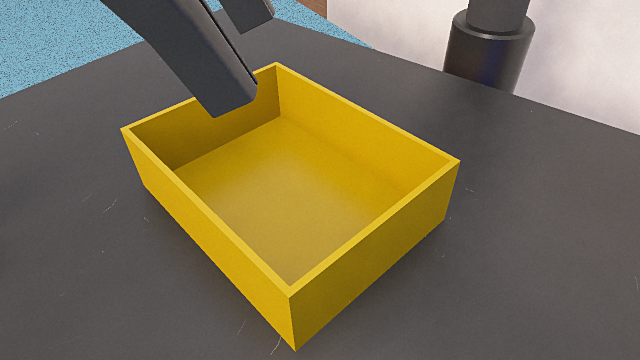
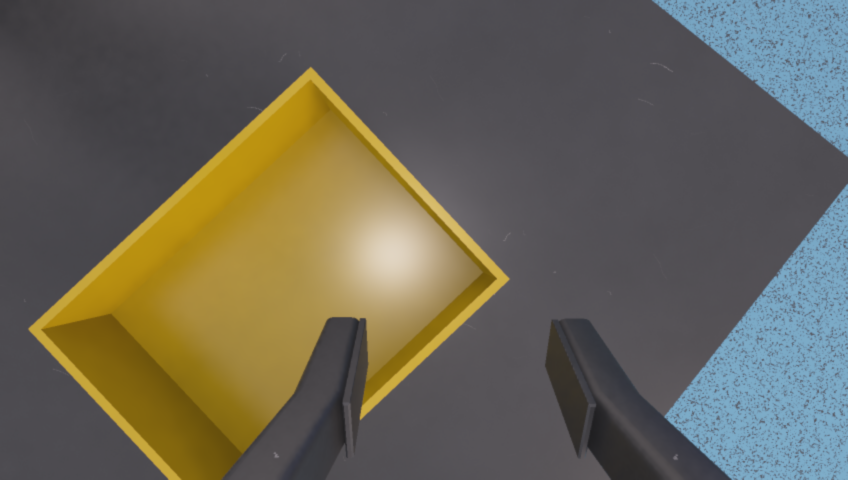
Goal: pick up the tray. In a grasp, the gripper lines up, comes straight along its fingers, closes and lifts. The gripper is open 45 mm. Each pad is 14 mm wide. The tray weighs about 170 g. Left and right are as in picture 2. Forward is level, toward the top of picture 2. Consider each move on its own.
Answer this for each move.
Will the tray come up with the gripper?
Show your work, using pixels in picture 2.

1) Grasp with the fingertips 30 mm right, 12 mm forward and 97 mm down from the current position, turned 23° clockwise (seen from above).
Open fingertips: (461, 250) and (552, 290)
Their height above the table: 52 mm
Way in: clear.
The fingers overlap it by 3 mm from their tips.
They meet a corner or a slope.
That's too steep for friction to hold.
Answer: No.

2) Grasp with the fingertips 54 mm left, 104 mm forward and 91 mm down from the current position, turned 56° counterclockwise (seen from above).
Open fingertips: (290, 105) and (347, 21)
Their height above the table: 58 mm
Way in: clear.
Between the pads: nothing. They close 5 mm short of it.
Answer: No.
